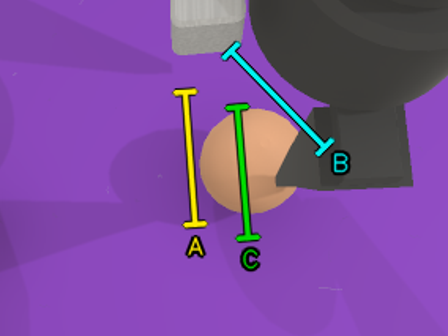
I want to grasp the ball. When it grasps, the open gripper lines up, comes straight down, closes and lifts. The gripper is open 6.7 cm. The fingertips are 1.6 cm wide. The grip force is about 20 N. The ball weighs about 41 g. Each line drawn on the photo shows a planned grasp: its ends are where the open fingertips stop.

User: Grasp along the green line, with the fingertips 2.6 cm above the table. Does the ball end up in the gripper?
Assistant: Yes
